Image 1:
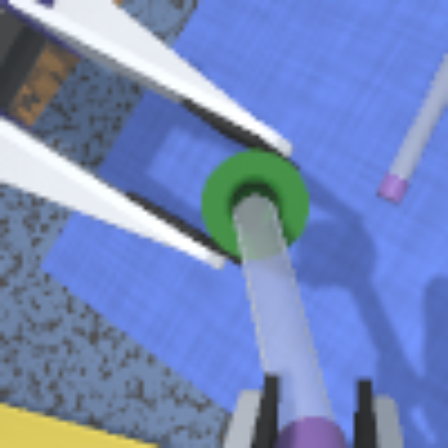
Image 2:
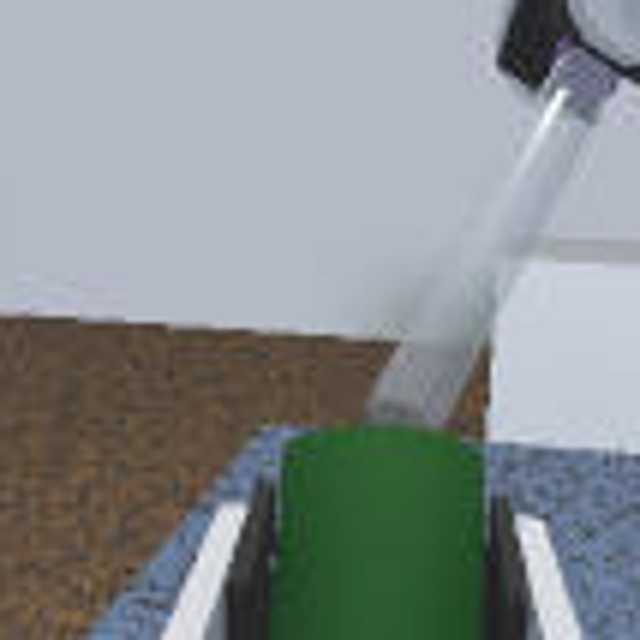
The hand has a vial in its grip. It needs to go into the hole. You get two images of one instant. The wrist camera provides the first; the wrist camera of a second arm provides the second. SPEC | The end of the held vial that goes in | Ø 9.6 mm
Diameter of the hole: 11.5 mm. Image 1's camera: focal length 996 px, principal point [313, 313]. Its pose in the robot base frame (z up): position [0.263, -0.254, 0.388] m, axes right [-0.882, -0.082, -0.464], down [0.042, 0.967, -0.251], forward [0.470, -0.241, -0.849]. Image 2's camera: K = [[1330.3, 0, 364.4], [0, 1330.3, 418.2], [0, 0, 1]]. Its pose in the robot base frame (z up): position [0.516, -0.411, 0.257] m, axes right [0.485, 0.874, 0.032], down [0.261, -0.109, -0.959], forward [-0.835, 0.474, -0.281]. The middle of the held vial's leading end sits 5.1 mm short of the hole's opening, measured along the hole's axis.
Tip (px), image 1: [254, 213]
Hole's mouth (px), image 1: [255, 205]
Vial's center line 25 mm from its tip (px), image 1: [267, 267]
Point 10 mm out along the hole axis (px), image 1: [255, 204]
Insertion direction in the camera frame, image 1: [-0.07, -0.08, 0.99]
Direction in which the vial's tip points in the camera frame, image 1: [-0.15, -0.53, 0.84]
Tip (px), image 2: [399, 425]
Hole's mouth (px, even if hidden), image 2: [383, 461]
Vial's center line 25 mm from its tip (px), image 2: [466, 297]
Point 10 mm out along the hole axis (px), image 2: [386, 386]
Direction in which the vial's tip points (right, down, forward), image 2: [-0.38, 0.69, -0.61]
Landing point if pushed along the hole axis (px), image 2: [397, 463]
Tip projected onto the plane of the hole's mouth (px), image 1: [254, 213]
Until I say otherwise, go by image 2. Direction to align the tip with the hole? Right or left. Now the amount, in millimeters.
1.7 mm left
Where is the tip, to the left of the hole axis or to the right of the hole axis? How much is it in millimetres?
1.7 mm right
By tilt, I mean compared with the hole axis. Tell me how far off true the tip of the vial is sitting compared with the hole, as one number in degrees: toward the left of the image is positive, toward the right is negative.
20°
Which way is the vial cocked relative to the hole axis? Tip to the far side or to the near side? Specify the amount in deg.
20° to the near side
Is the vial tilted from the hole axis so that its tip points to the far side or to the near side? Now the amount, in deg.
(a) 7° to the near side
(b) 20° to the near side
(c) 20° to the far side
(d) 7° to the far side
b
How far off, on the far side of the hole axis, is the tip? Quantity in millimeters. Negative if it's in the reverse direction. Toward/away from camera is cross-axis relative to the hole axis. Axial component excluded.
+0.8
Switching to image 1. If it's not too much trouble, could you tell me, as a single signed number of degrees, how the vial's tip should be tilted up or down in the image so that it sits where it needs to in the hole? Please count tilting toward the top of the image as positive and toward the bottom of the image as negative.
-27°
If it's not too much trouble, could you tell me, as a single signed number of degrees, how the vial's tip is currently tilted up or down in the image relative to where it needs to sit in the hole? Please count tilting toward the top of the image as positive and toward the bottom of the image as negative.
+27°
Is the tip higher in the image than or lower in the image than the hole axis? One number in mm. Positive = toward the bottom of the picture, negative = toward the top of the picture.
+1.9
